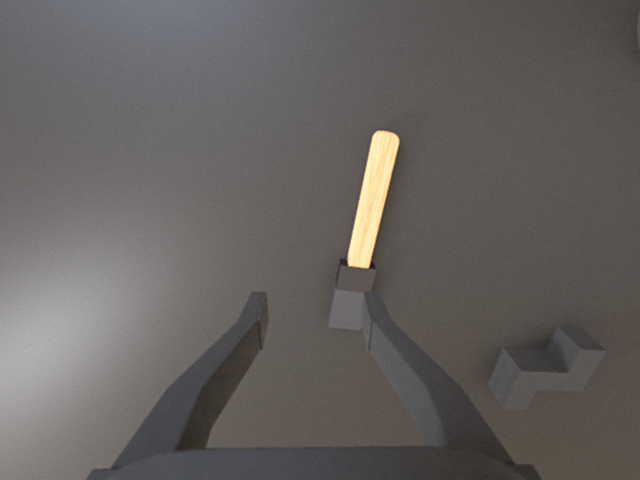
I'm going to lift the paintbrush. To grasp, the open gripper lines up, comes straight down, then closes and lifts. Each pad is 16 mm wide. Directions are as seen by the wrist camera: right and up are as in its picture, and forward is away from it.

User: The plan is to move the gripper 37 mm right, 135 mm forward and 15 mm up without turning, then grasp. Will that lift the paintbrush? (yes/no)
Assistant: yes

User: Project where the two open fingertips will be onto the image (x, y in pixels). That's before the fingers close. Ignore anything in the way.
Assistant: [334, 257] and [382, 257]

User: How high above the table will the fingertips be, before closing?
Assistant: 7 mm
